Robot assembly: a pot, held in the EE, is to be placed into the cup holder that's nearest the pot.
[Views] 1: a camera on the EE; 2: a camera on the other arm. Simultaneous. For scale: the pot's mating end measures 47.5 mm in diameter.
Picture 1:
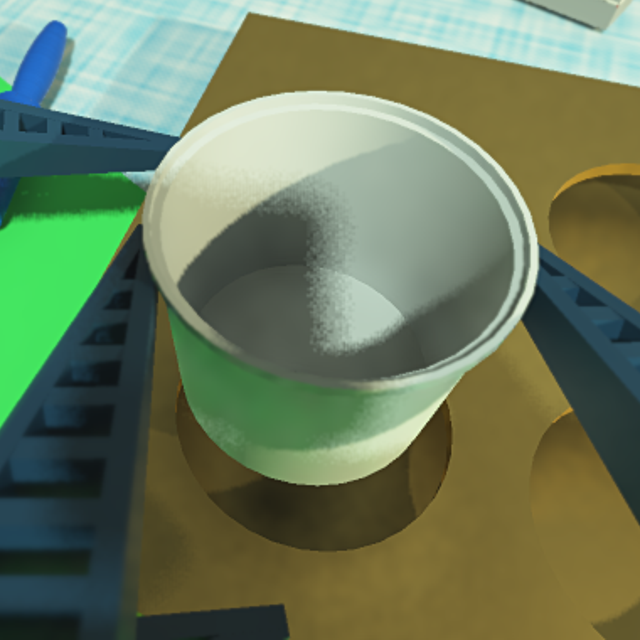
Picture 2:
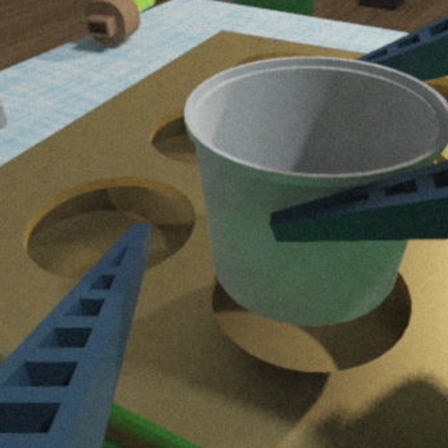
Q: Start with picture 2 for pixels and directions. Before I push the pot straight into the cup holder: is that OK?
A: Yes. It's lined up and straight, so guide it straight in.

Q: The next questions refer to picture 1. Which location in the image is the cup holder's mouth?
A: (311, 408)

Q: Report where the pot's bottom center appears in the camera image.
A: (304, 362)

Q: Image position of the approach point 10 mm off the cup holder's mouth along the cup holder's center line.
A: (317, 385)

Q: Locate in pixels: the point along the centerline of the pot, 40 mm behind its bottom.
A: (331, 228)

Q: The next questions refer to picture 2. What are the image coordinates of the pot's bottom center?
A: (303, 257)

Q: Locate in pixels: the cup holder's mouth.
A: (309, 290)

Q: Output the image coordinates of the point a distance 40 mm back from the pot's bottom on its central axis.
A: (314, 119)

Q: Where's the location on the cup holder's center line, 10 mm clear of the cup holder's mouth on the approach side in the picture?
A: (312, 264)

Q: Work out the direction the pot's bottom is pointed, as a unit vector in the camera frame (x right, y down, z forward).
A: [0.02, 0.78, 0.62]

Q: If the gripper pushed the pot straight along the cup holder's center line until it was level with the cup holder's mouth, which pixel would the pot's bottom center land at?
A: (300, 297)

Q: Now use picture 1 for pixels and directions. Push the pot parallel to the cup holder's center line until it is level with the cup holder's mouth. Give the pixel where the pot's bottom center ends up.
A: (296, 397)

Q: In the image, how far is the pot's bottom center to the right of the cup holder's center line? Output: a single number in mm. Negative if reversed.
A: -3.4
